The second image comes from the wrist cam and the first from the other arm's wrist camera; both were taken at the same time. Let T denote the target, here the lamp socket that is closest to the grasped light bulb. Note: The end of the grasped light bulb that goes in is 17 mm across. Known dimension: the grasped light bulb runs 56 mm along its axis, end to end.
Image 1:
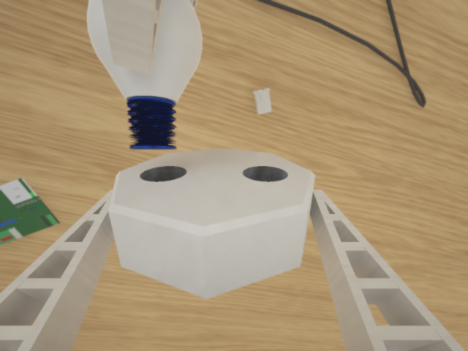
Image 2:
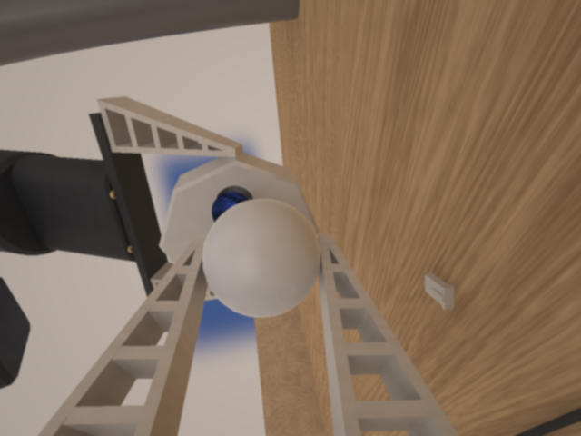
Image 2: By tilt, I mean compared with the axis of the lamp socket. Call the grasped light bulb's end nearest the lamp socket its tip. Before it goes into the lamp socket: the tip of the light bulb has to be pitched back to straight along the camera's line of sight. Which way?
Toward the lens
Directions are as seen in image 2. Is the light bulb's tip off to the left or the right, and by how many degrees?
The left, 15.5°
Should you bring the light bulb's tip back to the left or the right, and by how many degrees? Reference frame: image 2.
The right, 15.5°
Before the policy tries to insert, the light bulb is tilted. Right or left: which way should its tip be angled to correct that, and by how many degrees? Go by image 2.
Right, 15.5 degrees
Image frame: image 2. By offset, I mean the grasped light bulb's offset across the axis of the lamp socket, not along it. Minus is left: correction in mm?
2.0 mm
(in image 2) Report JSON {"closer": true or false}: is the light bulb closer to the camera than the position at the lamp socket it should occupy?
{"closer": true}
